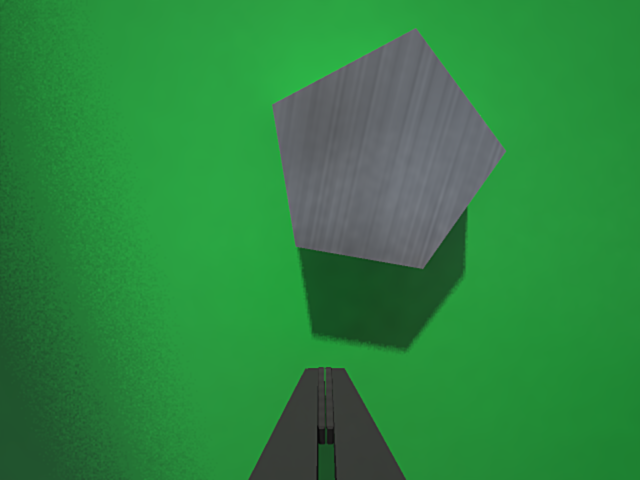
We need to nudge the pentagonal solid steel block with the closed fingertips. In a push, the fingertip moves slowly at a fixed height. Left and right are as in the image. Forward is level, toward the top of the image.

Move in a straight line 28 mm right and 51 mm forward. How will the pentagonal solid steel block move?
It slides, and turns counterclockwise by about 35° (seen from above).
